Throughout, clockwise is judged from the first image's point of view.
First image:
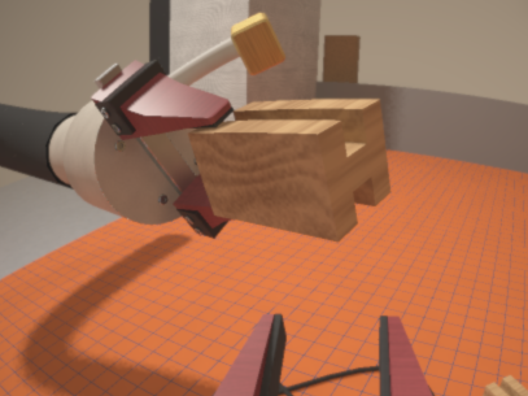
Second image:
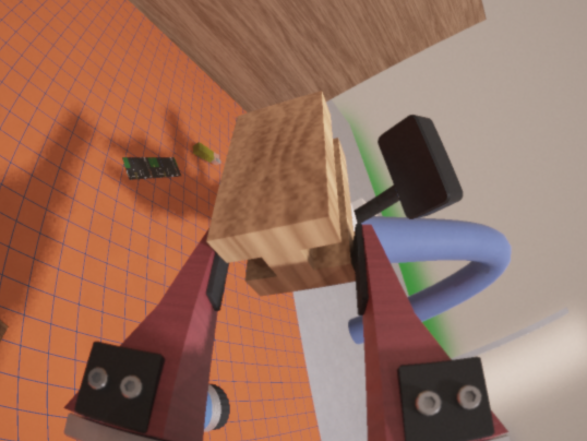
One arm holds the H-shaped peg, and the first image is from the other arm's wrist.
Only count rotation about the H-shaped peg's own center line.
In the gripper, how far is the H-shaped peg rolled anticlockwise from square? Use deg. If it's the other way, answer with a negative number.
-18
